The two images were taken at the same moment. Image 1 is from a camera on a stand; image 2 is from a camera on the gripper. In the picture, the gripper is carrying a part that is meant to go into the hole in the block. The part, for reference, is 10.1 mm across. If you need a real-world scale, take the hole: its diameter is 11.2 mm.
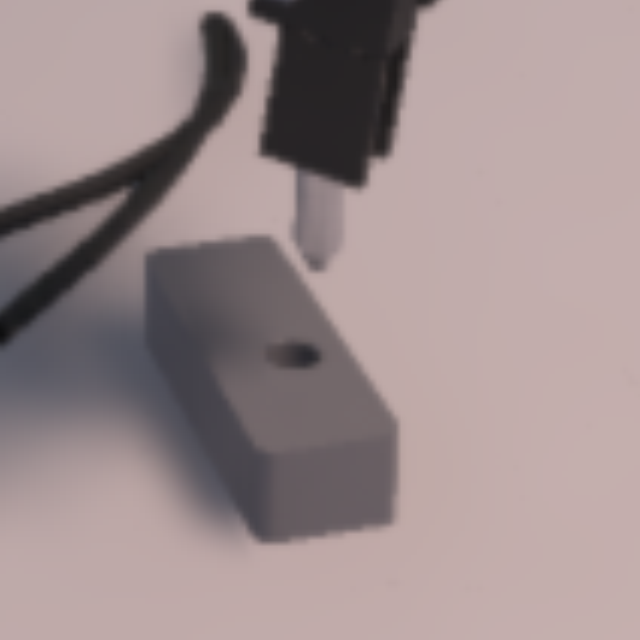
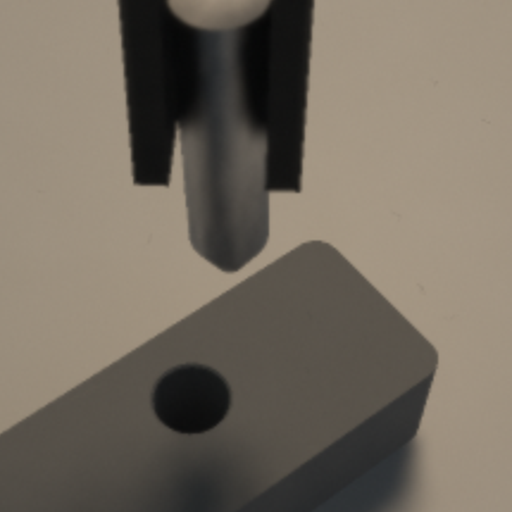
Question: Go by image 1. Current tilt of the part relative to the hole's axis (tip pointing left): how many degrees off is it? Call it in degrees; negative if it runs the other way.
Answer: 0
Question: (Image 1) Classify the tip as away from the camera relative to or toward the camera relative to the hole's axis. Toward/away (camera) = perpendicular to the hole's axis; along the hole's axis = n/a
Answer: Toward
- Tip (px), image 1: [317, 267]
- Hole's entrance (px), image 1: [292, 354]
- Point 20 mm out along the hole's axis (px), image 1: [295, 268]
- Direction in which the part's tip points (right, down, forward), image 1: [-0.02, 0.96, 0.29]
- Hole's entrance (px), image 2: [191, 398]
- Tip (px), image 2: [230, 260]
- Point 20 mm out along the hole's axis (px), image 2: [186, 323]
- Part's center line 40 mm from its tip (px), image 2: [220, 21]
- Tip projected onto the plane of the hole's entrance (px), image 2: [230, 359]
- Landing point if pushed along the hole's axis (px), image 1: [314, 374]
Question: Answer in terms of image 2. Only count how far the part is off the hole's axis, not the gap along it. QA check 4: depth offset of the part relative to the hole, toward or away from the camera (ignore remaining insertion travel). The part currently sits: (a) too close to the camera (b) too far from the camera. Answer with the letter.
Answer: b
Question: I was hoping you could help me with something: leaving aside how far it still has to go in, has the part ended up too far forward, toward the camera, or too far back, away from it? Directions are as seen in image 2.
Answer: back
